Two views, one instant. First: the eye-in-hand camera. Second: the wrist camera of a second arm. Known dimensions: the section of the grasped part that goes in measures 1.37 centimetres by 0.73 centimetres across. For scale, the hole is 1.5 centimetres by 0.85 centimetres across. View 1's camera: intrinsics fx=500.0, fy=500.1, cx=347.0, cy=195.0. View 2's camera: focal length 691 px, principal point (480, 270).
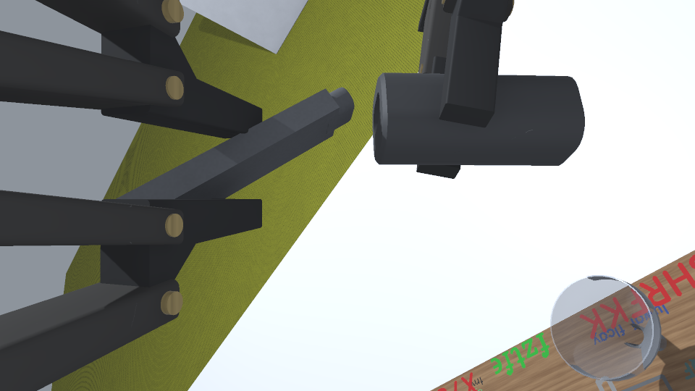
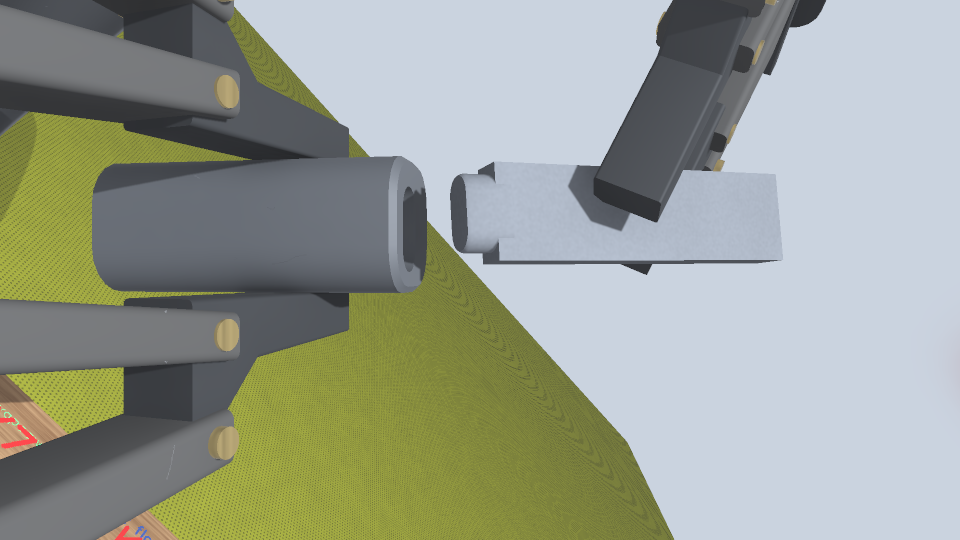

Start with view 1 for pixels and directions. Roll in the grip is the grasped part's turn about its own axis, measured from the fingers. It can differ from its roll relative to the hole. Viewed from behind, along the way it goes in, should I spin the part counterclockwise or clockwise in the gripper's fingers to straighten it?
clockwise
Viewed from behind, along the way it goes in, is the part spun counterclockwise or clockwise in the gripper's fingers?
counterclockwise
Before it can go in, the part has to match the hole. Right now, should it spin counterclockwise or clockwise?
counterclockwise
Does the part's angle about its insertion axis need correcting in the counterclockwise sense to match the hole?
Yes.
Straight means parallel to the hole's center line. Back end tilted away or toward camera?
toward
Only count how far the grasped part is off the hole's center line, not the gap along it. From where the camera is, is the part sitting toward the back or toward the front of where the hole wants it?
front
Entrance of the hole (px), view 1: (376, 113)
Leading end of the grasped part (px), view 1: (345, 104)
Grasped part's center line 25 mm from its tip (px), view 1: (270, 145)
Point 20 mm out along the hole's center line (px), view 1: (307, 112)
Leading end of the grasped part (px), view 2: (458, 213)
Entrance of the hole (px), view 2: (409, 229)
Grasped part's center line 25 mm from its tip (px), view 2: (582, 215)
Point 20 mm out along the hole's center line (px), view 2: (523, 228)
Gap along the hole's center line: 0.90 cm
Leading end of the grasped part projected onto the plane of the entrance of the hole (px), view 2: (407, 214)
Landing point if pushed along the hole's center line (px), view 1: (377, 104)
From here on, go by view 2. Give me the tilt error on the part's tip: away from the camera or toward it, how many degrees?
Toward the camera, 34°
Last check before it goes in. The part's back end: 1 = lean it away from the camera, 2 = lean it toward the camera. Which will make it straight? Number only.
2
